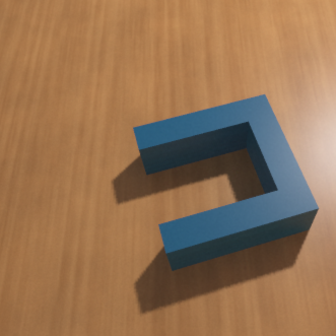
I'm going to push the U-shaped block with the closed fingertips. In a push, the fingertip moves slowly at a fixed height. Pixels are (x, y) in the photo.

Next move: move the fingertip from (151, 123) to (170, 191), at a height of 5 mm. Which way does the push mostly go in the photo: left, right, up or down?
down

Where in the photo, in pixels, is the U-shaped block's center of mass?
(232, 175)

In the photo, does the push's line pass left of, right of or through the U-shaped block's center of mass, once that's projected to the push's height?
Left of it

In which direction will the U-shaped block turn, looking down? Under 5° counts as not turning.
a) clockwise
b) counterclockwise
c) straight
b
